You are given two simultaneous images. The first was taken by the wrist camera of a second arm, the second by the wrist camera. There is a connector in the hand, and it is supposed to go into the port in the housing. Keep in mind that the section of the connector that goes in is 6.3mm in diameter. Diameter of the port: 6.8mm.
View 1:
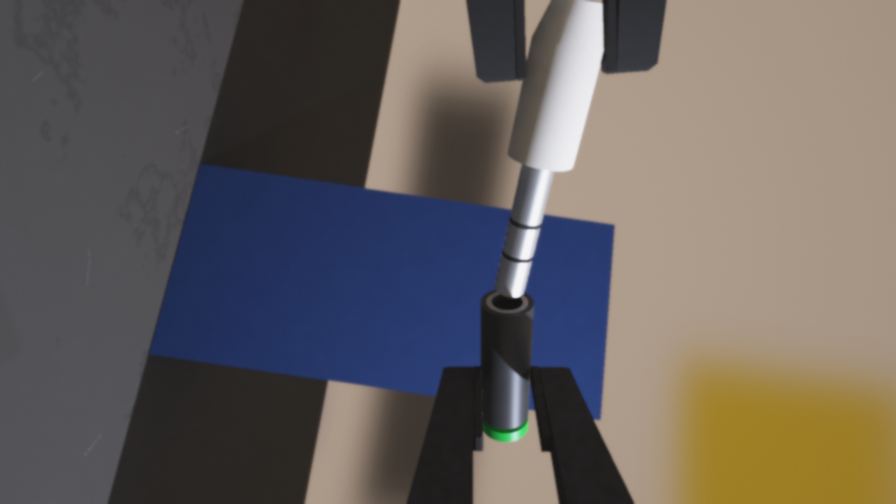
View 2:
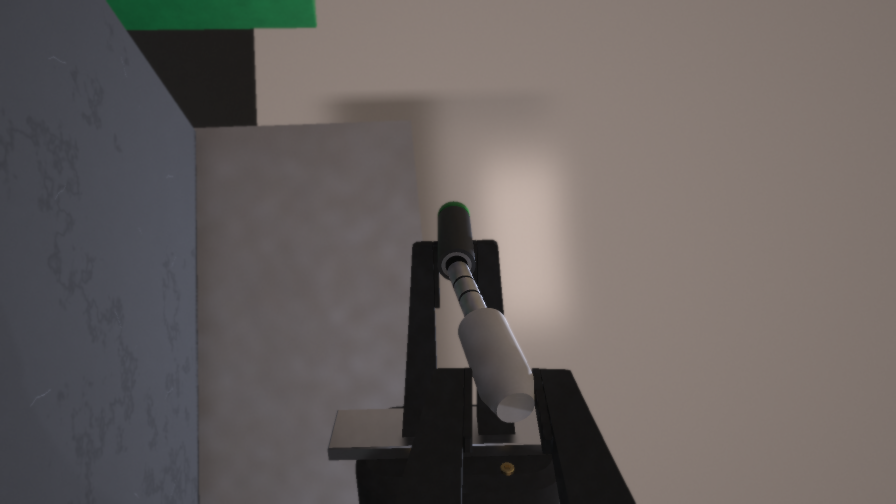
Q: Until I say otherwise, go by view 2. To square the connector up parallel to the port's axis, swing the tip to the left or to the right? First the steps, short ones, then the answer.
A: Tip at (457, 269)
50 mm back along its center line: (504, 382)
If it were straight, that would be at (464, 385)
The difference has a component of 40.7 px to the right
At about 4.58 px/mm, that's 40.7 / 4.58 = 8.9 mm
Its rear end leans asin(8.9 / 50) = 10° that way, so its tip points to the left
=> right

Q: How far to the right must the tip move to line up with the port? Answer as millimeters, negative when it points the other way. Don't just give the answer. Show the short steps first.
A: Tip at (457, 269), port at (456, 265)
Gap along the axis ≈ 2.3 mm
Pushed straight in, it lands at (457, 265)
Its miss has a component of 0.7 px to the right
Scale that way ≈ 3.34 px/mm
Offset = 0.7 / 3.34 = 0.2 mm
=> -0.2

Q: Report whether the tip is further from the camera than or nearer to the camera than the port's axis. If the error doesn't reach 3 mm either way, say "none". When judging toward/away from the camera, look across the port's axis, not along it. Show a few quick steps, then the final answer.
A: View 2: tip at (457, 269), port at (456, 265)
View 1: tip at (508, 292), port at (507, 301)
Let g be the gap along the axis, d the offset away from view 2's camera, and s the offset to the right in view 2
s ≈ 0.2 mm
In view 2 it looks 1.2 mm out along the axis: 0.5 g + 0.87 d = 1.2
In view 1 it looks 2.0 mm out along the axis: 0.85 g - 0.53 d + 0.06 s = 2.0
Solving: g = 2.4 mm, d = 0.0 mm
=> none

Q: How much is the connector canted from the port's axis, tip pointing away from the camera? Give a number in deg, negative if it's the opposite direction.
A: -1
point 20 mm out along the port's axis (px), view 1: (509, 216)
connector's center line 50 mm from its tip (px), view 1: (566, 48)
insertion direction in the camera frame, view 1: [0.03, 0.89, 0.45]
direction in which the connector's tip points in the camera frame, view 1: [-0.15, 0.88, 0.46]
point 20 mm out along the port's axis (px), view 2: (458, 302)
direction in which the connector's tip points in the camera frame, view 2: [-0.19, -0.47, 0.86]
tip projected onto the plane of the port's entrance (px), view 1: (508, 301)

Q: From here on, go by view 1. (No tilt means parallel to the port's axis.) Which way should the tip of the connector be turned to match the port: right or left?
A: Right

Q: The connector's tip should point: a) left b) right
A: b
